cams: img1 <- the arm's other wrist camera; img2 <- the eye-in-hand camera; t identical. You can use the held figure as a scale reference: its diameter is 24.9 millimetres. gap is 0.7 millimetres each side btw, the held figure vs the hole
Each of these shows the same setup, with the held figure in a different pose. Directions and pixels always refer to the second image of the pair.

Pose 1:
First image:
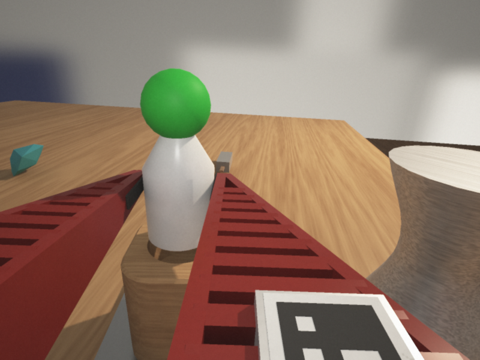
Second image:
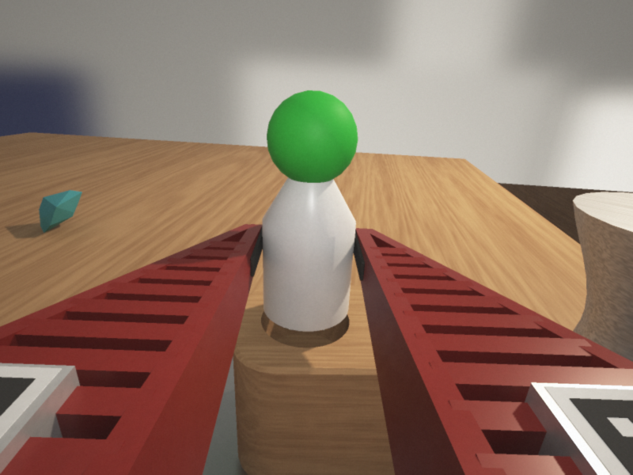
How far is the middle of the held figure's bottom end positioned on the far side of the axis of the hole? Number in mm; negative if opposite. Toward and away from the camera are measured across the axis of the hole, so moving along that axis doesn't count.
0.0
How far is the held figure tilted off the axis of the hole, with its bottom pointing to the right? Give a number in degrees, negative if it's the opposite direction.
0
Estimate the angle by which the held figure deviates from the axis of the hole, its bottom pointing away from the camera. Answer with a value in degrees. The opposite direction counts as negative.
0
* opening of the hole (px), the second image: x=305, y=318
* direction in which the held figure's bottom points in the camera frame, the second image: [-0.04, 0.93, 0.37]

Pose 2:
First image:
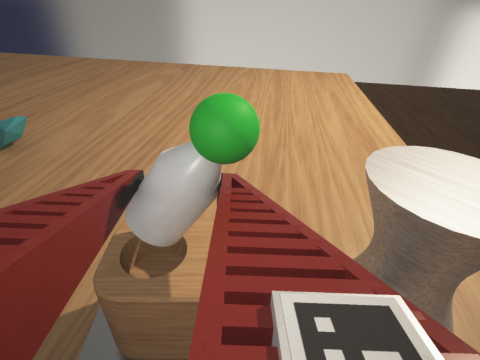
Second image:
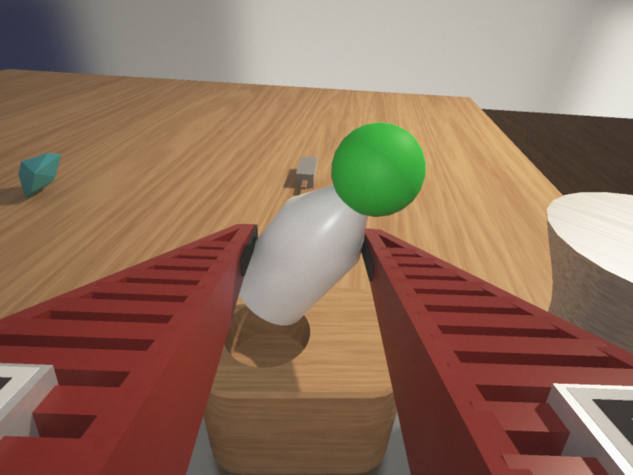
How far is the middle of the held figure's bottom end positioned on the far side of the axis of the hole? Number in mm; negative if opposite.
5.2
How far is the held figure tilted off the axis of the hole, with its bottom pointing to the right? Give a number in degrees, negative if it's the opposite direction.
-34
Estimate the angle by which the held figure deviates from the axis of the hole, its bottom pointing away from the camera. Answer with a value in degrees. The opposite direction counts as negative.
6
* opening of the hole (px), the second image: x=267, y=330
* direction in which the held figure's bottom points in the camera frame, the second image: [-0.59, 0.67, 0.45]

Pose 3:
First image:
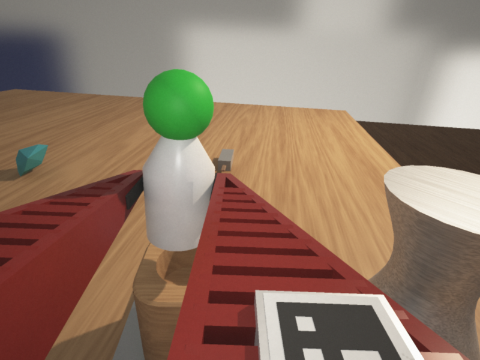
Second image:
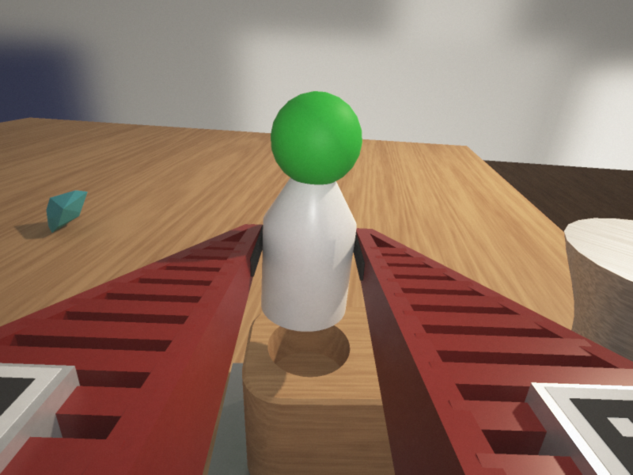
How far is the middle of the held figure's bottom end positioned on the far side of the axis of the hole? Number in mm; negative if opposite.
-2.1
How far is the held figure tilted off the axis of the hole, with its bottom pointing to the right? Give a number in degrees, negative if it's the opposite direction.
-2
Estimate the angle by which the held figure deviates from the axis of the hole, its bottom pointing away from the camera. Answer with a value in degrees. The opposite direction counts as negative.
-2
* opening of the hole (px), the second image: x=308, y=344
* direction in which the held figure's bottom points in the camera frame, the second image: [-0.07, 0.92, 0.39]
